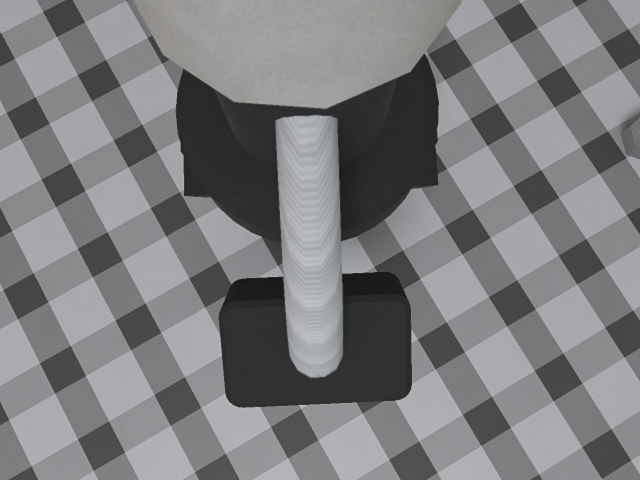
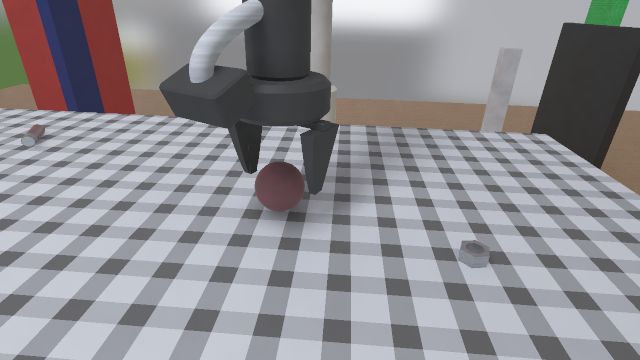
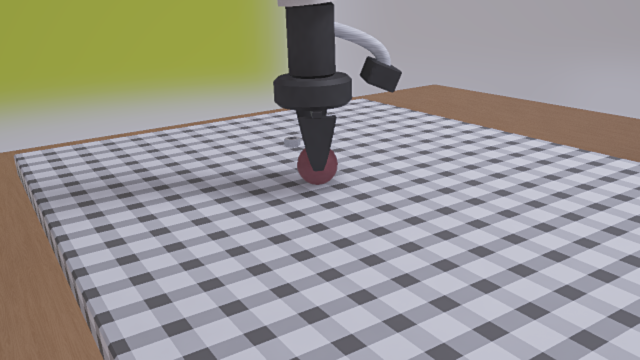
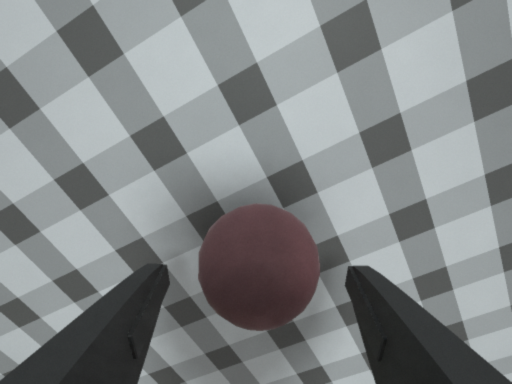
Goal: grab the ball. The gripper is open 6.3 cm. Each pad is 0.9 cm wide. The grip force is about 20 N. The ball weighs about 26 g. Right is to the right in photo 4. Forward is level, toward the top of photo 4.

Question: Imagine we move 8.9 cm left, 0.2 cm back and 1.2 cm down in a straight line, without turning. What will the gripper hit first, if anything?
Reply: The ball
